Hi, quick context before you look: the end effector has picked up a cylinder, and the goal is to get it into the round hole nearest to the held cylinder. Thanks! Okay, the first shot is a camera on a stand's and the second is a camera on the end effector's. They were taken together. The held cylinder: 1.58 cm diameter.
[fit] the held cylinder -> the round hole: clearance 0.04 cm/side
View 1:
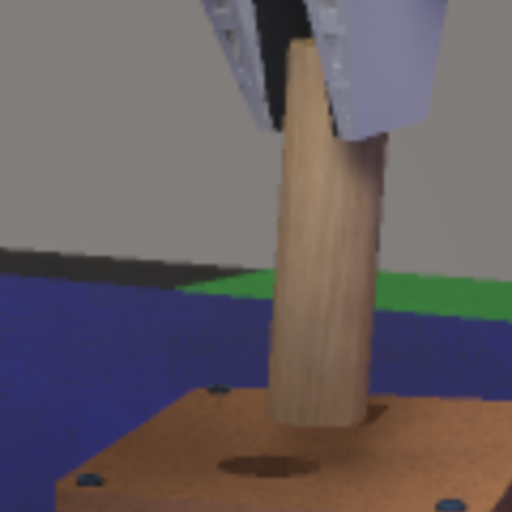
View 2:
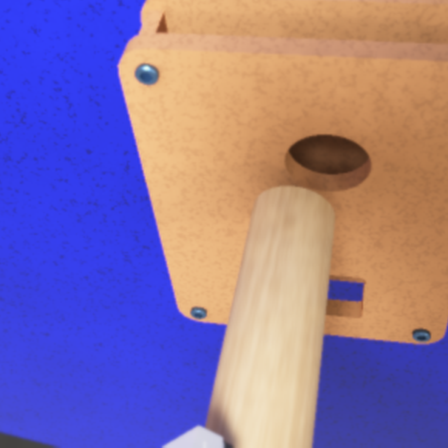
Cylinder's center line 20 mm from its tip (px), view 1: [323, 296]
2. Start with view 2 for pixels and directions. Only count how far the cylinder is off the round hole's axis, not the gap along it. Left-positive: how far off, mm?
5.5 mm
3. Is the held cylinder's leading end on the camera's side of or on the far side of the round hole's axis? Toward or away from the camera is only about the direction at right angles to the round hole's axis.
Far side
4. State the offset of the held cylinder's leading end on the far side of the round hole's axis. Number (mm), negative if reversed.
+6.5
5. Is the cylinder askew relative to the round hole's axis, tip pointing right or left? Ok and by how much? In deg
2° right
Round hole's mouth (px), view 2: [327, 164]
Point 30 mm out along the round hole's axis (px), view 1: [275, 286]
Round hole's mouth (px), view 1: [268, 466]
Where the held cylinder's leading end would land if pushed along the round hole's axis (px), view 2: [297, 182]
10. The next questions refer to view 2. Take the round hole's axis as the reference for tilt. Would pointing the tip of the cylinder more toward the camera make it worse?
No
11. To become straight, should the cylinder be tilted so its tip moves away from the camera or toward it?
It should be tilted so its tip moves toward the camera.
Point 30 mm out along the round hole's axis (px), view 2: [317, 306]
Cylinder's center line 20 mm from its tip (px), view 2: [279, 306]
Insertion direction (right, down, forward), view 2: [0.14, -0.67, 0.73]
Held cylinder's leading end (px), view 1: [315, 415]
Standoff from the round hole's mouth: 7.7 mm
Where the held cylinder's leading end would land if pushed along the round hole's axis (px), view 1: [313, 460]
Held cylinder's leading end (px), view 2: [293, 213]
